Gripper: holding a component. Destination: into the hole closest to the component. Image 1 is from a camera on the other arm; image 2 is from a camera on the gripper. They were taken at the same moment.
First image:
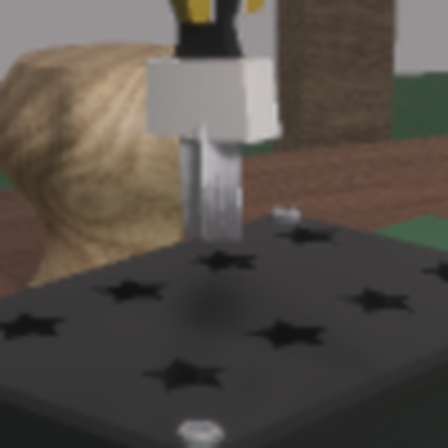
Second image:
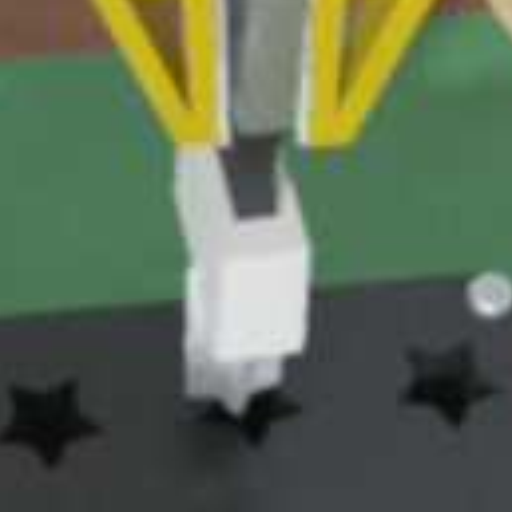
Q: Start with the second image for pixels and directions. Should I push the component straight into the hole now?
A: Not yet. Tilt the component's back end 4 degrees toward the camera, pivoting on its tip. Twist it 3 degrees clockwise, as seen from its back end. Move the component 2.8 mm right and 0.6 mm away from the camera. Then slide it straight in.

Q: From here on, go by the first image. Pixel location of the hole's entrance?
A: (226, 261)

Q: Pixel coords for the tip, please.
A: (216, 235)

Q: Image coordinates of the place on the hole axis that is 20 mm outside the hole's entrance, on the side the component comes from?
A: (227, 160)

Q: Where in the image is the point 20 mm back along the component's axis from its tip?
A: (211, 132)

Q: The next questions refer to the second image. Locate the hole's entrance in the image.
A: (249, 401)

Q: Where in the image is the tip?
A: (229, 377)

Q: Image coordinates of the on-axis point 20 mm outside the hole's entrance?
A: (260, 305)

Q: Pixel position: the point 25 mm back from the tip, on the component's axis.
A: (239, 233)

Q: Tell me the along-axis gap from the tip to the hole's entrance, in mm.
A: 5.7

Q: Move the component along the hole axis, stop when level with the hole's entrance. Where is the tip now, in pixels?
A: (226, 403)

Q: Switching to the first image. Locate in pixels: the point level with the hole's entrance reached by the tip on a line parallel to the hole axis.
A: (216, 264)

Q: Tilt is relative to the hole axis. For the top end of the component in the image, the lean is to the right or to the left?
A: left

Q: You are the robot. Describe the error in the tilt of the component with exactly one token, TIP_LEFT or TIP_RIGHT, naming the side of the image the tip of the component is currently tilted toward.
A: TIP_RIGHT

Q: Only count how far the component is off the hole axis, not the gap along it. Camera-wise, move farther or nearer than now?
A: Farther

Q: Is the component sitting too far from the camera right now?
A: No
